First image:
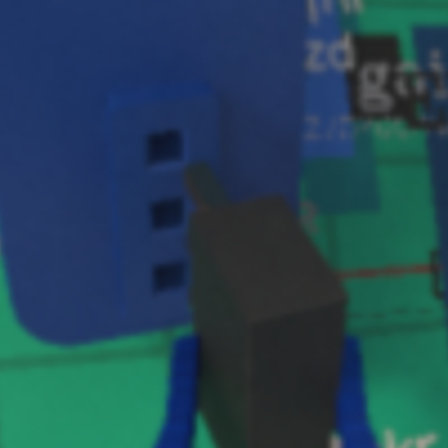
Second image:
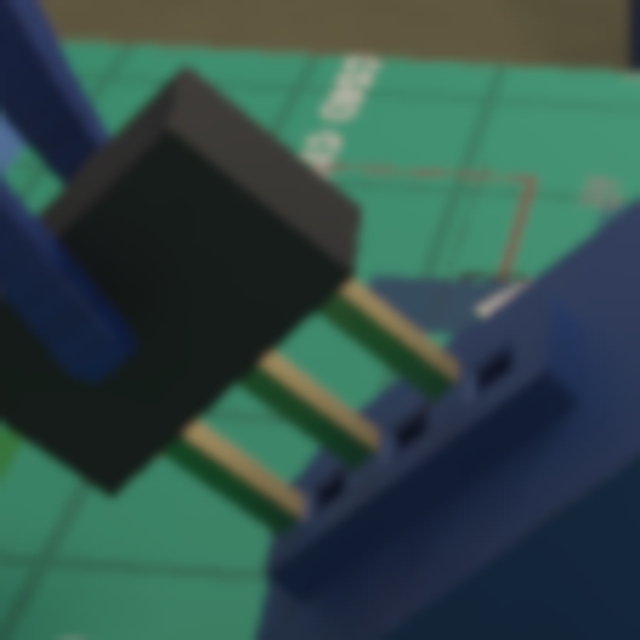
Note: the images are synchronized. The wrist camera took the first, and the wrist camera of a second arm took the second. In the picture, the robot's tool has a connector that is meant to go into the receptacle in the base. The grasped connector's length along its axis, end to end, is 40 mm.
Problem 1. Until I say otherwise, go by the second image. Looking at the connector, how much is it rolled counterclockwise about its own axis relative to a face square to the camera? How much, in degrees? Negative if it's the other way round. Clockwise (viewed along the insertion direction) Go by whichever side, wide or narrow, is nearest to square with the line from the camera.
-30

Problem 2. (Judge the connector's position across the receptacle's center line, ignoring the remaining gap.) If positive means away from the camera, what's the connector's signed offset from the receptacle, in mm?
-2 mm

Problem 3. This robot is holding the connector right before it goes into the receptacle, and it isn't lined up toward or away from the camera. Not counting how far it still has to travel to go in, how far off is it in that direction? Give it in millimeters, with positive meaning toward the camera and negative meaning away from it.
+2 mm

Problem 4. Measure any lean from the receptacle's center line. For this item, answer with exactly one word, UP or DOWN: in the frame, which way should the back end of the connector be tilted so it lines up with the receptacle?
UP

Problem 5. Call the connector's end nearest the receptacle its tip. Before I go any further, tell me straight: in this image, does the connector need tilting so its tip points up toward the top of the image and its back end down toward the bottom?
No
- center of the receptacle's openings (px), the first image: (169, 217)
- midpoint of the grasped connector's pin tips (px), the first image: (196, 236)
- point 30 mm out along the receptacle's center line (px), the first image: (225, 334)
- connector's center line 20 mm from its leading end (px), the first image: (240, 317)
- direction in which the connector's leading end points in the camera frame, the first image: [-0.37, -0.59, 0.72]
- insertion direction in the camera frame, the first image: [-0.32, -0.55, 0.77]
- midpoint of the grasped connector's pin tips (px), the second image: (367, 451)
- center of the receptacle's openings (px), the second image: (405, 432)
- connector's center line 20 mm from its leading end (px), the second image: (216, 339)
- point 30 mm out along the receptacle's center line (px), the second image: (193, 241)
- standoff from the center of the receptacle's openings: 2 mm
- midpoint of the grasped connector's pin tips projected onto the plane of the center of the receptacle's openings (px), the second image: (383, 465)
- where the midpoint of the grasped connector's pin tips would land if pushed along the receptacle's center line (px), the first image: (192, 228)
